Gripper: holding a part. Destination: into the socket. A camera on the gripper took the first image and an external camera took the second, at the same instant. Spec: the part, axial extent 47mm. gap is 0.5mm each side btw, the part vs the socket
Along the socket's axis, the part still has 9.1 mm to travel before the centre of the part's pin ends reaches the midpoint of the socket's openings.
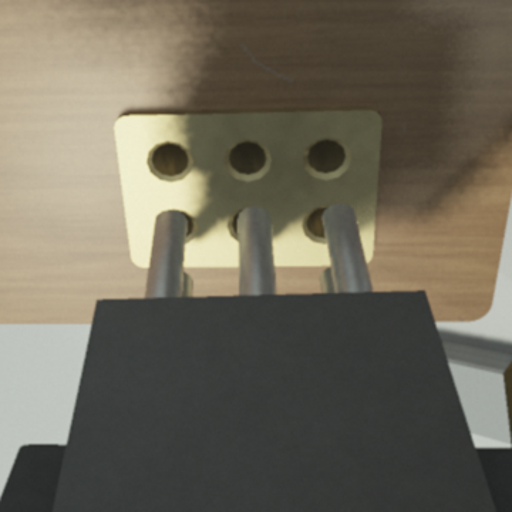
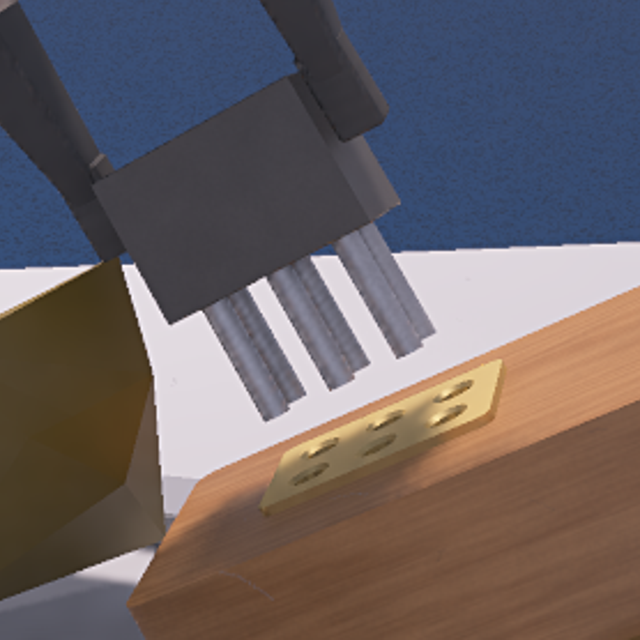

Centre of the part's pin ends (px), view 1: (255, 250)
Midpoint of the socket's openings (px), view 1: (248, 194)
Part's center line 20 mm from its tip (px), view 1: (260, 359)
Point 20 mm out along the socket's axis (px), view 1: (247, 271)
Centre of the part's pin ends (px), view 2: (350, 377)
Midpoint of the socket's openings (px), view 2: (380, 432)
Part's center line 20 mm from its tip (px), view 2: (288, 267)
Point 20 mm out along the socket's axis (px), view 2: (317, 323)
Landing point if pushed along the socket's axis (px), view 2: (379, 426)
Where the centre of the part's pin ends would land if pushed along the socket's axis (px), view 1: (255, 217)
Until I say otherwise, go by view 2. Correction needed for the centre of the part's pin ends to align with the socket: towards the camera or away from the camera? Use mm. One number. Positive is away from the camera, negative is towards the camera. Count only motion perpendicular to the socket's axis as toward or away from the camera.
-4.3
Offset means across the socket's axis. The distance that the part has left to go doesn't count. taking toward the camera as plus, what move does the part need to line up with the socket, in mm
+4.3 mm
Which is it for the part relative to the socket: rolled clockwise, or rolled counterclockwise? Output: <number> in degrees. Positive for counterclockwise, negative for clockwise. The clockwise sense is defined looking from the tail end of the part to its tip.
0
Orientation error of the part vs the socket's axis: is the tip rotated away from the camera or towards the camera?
Towards
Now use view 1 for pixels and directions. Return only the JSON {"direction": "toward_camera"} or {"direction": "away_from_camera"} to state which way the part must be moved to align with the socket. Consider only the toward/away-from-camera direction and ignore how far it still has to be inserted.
{"direction": "toward_camera"}
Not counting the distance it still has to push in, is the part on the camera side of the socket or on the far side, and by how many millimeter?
On the far side, 4.2 mm.
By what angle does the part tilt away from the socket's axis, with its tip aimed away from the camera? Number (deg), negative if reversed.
-7
